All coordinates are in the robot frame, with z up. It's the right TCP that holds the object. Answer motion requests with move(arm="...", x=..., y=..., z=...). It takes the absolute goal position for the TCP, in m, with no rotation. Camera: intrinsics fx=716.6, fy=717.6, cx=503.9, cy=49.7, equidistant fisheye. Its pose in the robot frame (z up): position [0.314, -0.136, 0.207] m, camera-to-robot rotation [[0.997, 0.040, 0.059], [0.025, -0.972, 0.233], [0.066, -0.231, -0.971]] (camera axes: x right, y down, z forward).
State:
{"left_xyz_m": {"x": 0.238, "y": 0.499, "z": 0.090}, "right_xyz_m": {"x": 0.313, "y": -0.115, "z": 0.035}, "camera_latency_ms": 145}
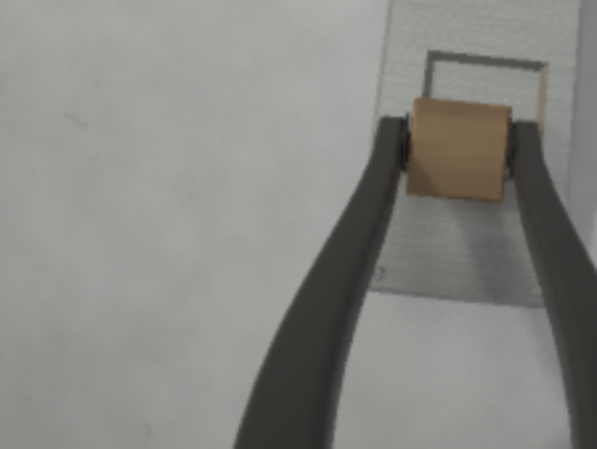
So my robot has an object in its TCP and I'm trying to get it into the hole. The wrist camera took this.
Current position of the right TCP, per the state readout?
{"x": 0.313, "y": -0.115, "z": 0.035}
